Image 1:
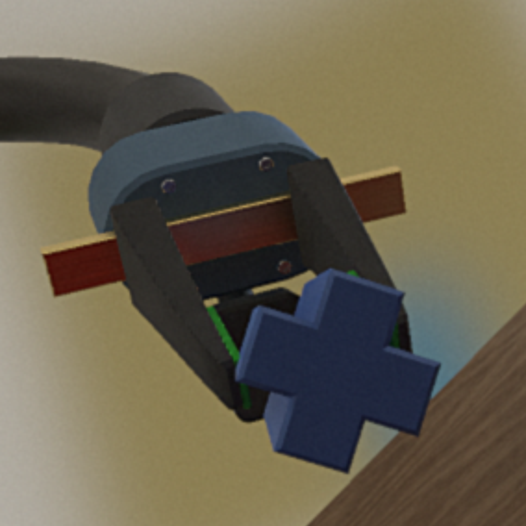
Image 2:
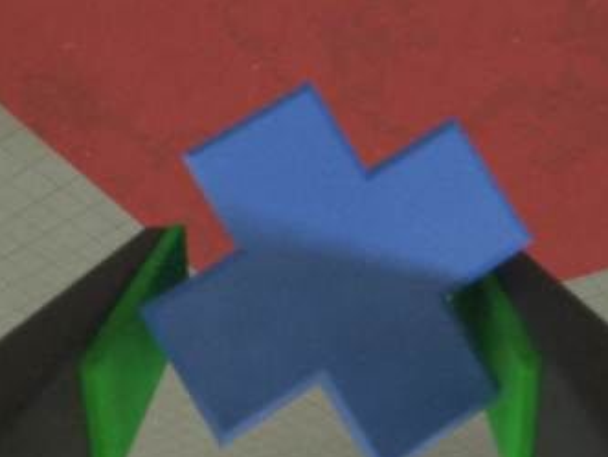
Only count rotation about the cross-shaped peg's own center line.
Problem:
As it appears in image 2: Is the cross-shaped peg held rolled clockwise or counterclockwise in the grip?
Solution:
counterclockwise
